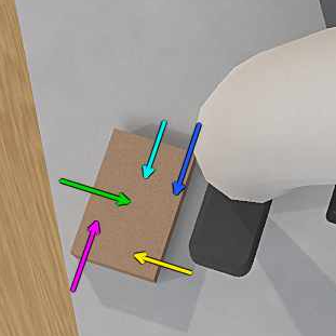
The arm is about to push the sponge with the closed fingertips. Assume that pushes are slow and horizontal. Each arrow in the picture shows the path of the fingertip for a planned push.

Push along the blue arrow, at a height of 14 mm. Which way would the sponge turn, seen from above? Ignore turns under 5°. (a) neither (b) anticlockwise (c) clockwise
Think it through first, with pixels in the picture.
The push goes from (199, 124) to (176, 192).
In the picture, it goes mostly down.
The center of mass is at (135, 206).
The push's line passes right of the center of mass.
Pushing down, right of the center of mass, turns it clockwise.
Answer: c
